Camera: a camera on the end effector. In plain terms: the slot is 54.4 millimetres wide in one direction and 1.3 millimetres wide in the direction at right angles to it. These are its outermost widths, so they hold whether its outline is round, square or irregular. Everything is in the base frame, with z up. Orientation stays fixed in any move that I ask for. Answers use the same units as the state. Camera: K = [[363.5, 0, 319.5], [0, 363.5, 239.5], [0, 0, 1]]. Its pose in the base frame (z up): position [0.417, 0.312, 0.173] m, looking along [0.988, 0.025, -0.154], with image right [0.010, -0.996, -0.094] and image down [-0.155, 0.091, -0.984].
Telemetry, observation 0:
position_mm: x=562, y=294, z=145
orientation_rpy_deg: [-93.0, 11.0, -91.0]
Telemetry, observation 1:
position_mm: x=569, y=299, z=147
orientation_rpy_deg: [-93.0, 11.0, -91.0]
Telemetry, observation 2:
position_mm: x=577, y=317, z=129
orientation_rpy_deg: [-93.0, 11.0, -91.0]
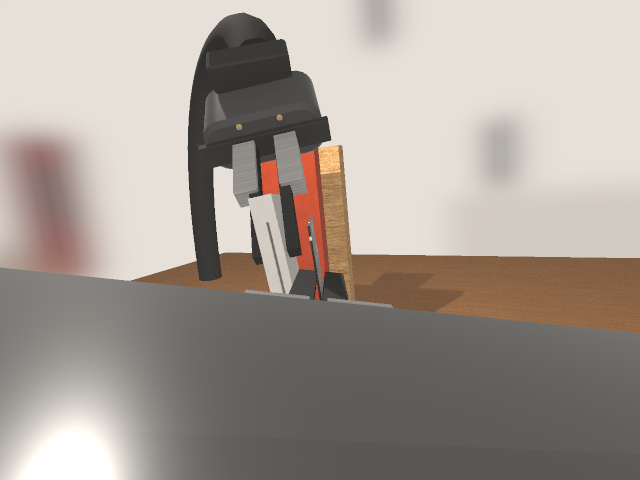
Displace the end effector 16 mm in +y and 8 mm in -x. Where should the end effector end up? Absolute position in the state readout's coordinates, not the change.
x=569, y=333, z=129

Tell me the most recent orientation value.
[-93.0, 11.0, -91.0]

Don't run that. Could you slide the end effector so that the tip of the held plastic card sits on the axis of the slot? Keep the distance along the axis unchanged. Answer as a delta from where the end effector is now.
x=0, y=26, z=-2

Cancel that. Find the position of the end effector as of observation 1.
x=569, y=299, z=147
